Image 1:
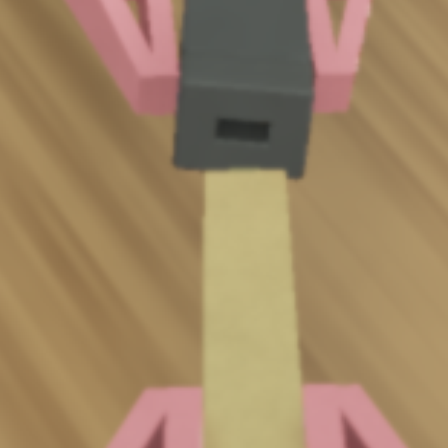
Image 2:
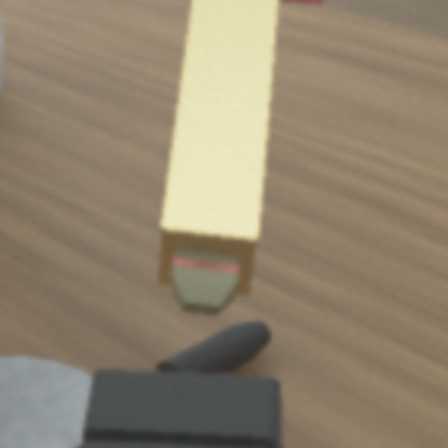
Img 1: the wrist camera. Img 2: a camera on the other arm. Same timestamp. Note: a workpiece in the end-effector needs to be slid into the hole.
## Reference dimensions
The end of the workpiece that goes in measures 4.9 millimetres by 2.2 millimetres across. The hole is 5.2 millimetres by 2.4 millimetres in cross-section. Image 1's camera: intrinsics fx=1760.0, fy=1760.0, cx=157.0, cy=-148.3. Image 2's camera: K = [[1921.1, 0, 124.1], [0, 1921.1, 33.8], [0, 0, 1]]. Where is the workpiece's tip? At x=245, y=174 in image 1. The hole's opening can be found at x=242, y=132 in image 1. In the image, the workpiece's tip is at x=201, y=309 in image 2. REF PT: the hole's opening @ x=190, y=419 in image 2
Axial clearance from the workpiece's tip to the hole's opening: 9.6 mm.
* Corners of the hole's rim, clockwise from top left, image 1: x=218, y=119, x=270, y=124, x=267, y=144, x=215, y=140
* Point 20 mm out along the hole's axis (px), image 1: x=243, y=255
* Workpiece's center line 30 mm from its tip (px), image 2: x=229, y=49
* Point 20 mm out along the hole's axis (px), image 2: x=214, y=228
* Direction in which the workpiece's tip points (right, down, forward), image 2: [-0.11, 0.64, -0.76]
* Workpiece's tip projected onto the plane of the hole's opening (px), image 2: x=188, y=405
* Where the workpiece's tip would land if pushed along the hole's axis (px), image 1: x=244, y=119

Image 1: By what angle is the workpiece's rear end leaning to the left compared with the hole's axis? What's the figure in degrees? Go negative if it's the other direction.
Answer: -1

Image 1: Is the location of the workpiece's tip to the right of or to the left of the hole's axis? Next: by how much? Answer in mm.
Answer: 0 mm

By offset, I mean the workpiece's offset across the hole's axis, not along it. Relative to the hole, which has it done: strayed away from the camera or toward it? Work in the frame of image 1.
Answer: toward

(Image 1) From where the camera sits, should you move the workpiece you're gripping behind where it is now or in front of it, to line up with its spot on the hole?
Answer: Behind

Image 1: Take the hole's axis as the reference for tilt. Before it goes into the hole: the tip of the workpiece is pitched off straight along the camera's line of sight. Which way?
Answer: Away from the lens

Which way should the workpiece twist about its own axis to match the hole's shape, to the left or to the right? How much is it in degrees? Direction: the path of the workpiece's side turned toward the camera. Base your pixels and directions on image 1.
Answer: Right, 7°
